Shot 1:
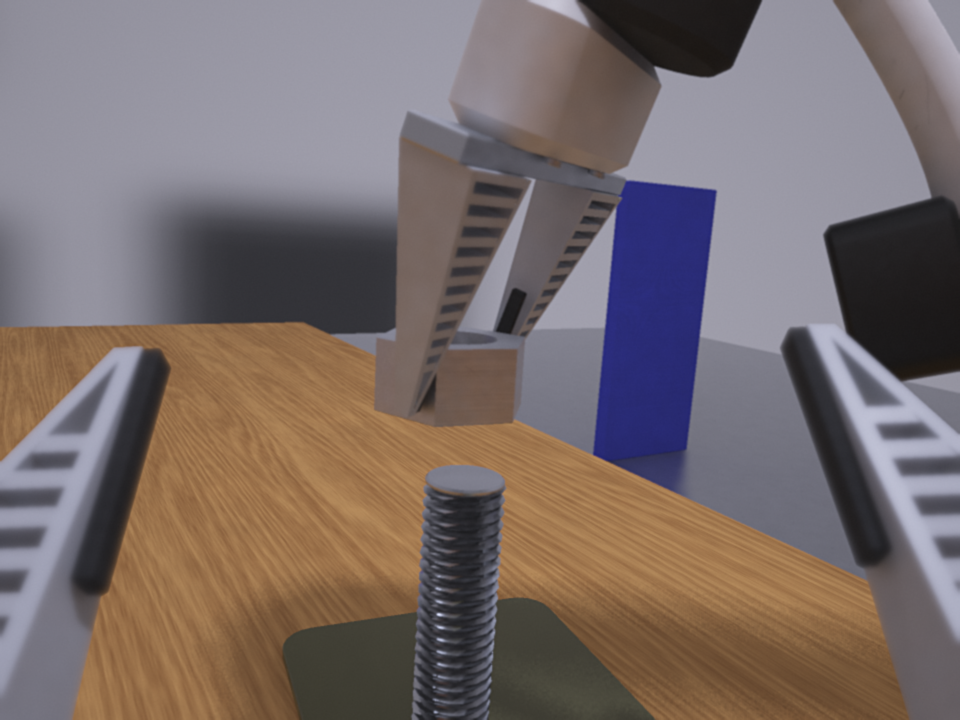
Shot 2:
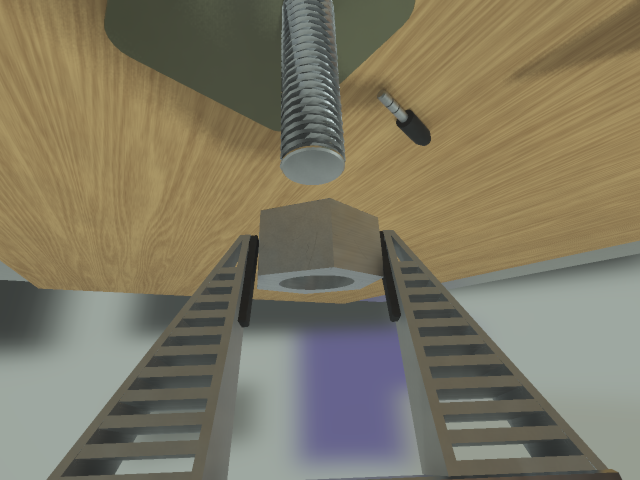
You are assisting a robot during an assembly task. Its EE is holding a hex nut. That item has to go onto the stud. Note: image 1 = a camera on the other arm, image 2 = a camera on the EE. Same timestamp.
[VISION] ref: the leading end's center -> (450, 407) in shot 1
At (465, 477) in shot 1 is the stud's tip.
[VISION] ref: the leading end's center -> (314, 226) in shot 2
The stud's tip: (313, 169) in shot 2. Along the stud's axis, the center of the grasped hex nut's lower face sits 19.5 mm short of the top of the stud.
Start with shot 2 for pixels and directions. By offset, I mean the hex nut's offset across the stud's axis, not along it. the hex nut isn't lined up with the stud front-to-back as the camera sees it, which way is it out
back, away from the camera
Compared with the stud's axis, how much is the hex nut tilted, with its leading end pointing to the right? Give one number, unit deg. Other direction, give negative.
0.0
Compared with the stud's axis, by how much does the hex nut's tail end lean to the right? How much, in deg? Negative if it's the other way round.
0.0
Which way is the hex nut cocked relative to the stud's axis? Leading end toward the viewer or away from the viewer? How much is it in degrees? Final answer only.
Toward, 0.5 degrees
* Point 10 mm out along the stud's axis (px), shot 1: (467, 443)
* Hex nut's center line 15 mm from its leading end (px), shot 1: (452, 356)
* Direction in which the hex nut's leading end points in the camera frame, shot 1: [-0.06, 0.98, 0.17]
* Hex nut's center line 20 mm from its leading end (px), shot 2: (316, 282)
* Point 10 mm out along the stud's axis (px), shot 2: (313, 194)
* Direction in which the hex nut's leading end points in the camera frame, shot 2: [-0.04, -0.94, 0.33]
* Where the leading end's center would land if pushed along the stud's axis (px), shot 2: (313, 178)
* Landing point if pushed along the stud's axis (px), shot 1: (446, 472)
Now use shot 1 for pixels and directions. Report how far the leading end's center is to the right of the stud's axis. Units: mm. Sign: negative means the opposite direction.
-5.6
